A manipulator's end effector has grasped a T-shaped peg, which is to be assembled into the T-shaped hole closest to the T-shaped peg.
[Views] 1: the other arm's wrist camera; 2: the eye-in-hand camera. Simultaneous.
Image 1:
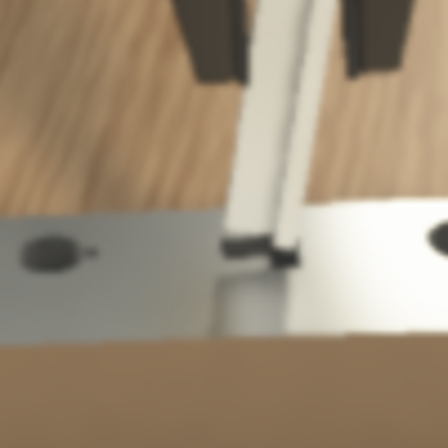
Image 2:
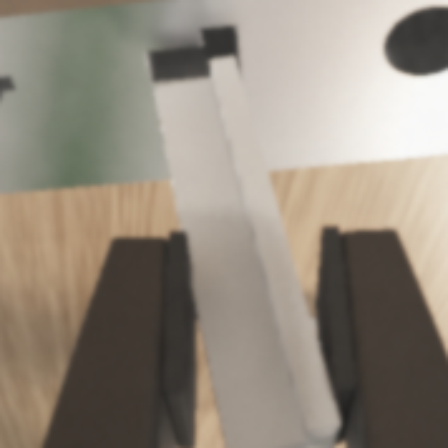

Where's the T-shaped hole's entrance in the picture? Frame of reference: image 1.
(259, 246)
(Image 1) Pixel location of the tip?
(259, 228)
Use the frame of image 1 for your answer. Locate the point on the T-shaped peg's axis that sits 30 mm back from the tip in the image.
(284, 63)
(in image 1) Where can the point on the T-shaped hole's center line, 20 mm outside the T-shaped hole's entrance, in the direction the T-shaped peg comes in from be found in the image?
(258, 139)
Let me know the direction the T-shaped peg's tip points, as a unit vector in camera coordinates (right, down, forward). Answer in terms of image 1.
[-0.11, 0.80, 0.59]
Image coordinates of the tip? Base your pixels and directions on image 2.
(195, 88)
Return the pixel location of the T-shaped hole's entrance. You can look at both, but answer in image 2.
(193, 64)
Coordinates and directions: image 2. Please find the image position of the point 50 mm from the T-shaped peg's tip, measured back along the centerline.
(277, 432)
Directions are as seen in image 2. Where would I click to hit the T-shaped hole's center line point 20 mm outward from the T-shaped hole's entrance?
(198, 175)
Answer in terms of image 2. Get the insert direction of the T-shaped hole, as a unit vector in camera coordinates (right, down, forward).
[-0.07, -0.72, 0.69]
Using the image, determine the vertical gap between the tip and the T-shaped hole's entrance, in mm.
4.0 mm
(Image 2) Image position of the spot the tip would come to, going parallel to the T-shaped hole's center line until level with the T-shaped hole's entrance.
(194, 68)
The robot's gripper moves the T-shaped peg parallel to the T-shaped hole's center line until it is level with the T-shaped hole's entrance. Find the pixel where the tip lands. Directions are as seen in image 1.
(259, 249)
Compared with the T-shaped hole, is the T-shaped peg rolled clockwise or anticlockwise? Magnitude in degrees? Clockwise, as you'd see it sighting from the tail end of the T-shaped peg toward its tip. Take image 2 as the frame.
Clockwise, 2.1°
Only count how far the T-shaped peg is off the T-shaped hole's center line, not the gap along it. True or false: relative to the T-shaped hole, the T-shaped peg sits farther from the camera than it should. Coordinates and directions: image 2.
True
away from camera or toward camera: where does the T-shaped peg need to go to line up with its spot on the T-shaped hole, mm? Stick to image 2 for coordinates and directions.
toward camera, 0.8 mm
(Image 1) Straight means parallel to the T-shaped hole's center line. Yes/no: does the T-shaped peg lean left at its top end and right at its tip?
no
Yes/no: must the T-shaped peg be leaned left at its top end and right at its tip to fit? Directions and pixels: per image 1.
yes
